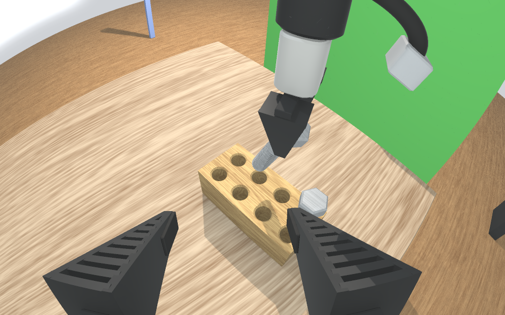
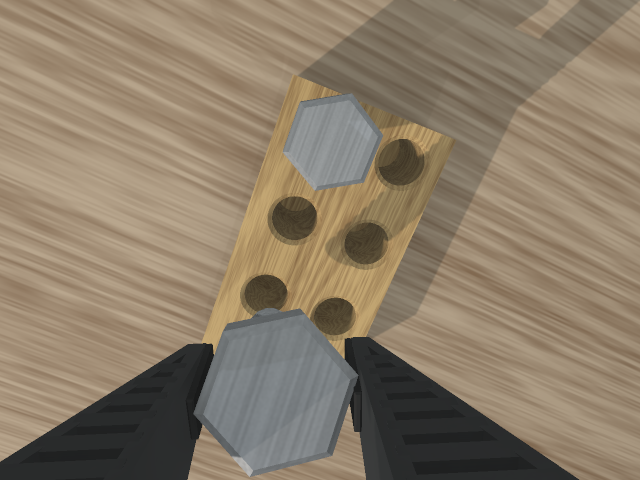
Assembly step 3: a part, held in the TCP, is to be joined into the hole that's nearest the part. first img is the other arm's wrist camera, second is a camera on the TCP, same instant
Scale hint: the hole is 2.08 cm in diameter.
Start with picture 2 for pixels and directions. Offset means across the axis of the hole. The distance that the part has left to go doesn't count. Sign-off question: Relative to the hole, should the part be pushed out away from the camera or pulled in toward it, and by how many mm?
In toward the camera, 1.0 mm
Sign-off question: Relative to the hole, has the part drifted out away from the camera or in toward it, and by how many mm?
Out away from the camera, 1.0 mm
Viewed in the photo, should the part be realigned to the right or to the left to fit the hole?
Left
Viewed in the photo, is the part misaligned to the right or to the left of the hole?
Right
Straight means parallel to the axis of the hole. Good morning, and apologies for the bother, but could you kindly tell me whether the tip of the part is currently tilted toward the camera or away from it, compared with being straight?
Away
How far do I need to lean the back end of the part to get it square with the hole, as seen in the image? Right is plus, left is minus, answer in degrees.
-2°
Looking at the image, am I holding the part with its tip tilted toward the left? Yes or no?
Yes
